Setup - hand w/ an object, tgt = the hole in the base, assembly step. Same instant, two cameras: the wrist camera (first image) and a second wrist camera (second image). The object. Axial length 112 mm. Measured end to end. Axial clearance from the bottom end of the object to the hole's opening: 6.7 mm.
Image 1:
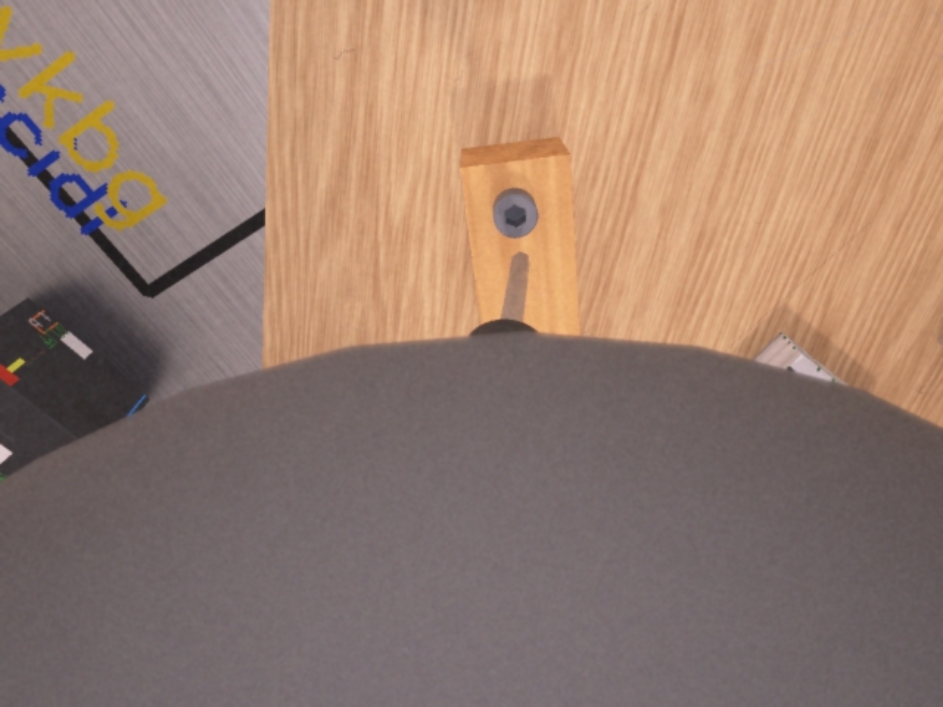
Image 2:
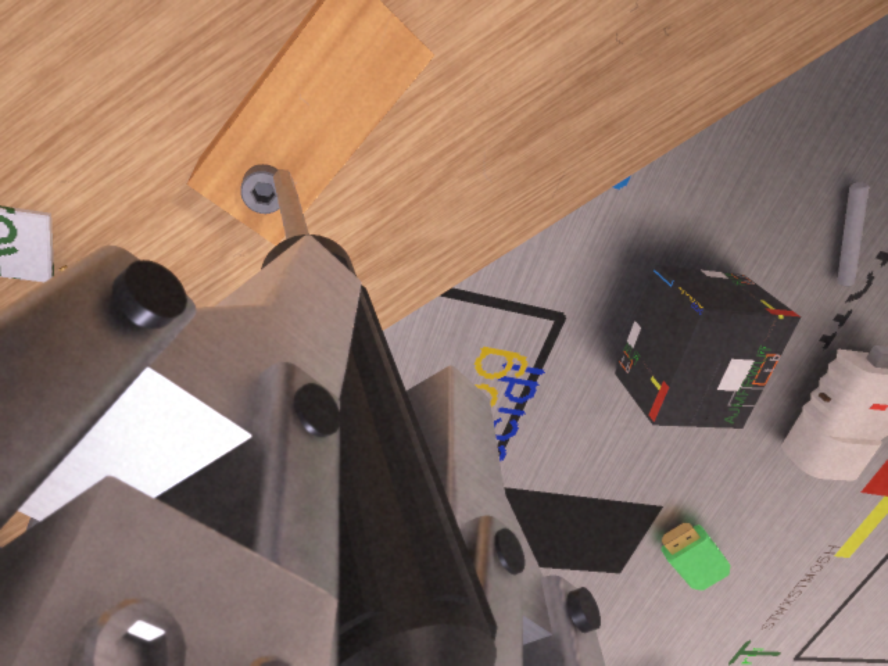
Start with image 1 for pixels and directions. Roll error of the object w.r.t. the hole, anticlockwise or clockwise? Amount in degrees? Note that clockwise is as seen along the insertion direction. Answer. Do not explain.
2.6 deg anticlockwise

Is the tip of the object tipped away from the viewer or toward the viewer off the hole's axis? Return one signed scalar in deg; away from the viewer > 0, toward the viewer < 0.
-0.5

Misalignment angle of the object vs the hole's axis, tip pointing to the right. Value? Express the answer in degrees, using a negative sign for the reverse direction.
7.1

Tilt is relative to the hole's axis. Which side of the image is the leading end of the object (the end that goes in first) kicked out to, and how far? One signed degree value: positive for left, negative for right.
-7.1°

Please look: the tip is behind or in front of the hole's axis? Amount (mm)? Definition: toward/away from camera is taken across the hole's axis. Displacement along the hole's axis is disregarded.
7.4 mm behind

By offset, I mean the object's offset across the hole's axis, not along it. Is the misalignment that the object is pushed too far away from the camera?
Yes
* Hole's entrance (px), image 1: (515, 217)
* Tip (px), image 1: (520, 259)
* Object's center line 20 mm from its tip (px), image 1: (515, 298)
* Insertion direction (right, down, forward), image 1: [0.00, -0.46, 0.89]
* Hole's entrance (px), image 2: (263, 193)
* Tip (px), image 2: (282, 177)
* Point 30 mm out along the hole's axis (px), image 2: (255, 246)
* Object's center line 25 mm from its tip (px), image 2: (295, 227)
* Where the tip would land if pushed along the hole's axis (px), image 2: (283, 168)
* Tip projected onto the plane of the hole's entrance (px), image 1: (519, 249)
